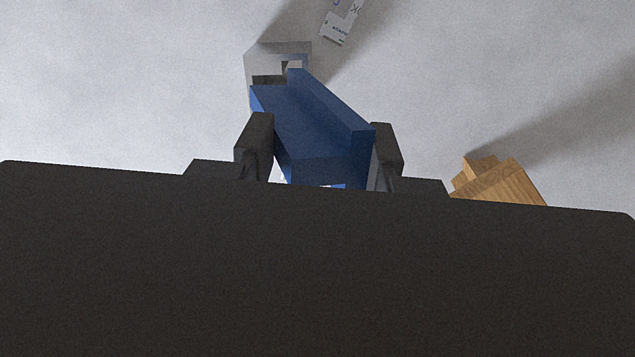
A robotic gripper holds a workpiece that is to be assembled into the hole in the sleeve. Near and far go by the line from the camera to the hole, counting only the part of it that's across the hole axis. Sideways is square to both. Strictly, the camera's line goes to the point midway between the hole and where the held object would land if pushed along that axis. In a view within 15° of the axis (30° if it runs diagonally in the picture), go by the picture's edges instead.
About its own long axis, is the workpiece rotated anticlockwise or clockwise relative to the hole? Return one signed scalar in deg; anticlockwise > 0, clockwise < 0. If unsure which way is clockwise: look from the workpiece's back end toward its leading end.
-6

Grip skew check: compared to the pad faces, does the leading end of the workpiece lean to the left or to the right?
left

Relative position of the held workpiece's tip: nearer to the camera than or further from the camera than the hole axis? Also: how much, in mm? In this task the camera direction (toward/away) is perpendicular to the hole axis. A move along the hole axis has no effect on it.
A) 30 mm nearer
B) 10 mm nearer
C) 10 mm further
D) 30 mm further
B

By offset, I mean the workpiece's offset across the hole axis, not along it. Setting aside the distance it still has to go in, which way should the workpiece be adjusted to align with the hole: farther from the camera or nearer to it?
Farther

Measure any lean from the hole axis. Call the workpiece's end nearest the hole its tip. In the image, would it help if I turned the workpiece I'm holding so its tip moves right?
Yes

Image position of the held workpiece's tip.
[276, 95]

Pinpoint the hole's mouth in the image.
[277, 86]

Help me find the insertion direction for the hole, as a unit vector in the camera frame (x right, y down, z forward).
[0.04, -0.50, 0.86]

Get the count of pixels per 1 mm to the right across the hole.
1.6

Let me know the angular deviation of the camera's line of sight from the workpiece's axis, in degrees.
21 degrees

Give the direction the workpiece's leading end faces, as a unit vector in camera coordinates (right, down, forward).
[-0.31, -0.48, 0.82]

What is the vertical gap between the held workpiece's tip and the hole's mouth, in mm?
44 mm

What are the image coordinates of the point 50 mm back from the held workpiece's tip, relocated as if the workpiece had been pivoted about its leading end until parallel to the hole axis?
[259, 133]

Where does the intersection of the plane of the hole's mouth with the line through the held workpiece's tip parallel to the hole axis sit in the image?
[286, 73]
